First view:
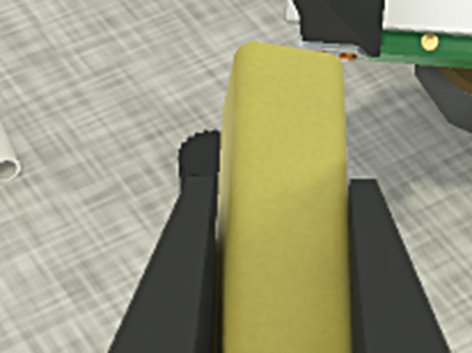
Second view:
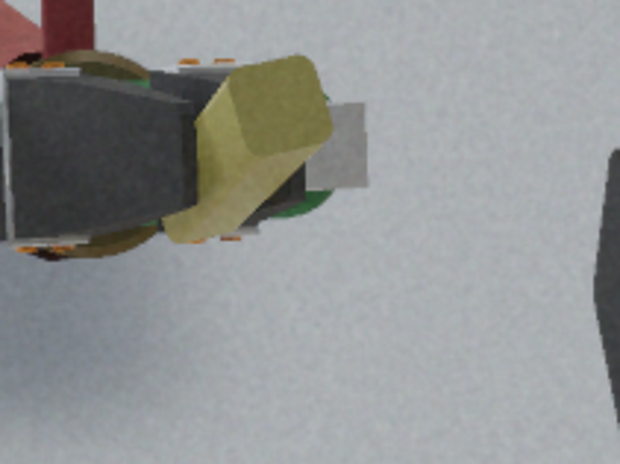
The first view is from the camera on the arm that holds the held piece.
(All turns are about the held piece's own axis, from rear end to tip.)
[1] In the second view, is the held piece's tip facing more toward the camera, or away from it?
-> Toward
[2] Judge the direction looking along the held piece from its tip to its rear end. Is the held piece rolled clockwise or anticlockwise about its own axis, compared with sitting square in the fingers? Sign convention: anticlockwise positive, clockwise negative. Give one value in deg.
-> 11
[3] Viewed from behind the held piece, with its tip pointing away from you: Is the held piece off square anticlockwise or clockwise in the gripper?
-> Clockwise
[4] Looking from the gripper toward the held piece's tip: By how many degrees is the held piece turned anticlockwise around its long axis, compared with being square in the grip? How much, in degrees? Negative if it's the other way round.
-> -11
